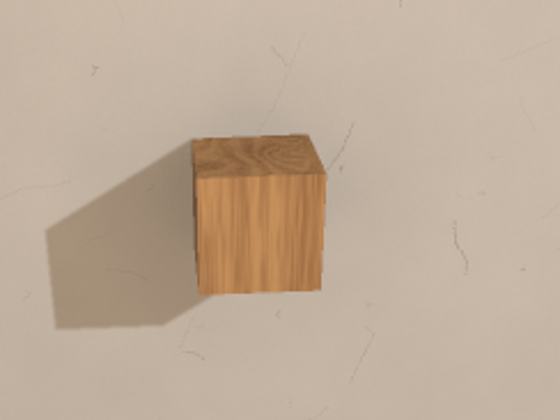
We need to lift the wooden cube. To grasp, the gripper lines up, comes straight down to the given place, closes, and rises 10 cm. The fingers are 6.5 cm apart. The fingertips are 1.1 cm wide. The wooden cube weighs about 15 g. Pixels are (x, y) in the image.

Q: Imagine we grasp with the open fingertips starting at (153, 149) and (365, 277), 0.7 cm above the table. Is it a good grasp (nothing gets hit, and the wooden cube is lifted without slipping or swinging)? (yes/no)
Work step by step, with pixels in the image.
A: Way in: clear.
The fingers overlap it by 2.2 cm from their tips.
Width at the pads: 3.7 cm
Once gripped, the pads press on it about 10° from head-on.
Weight: about 15 g
Center of mass: (254, 212), 0.2 cm horizontally from the middle of where it's gripped
The pads can hold that.
Answer: yes
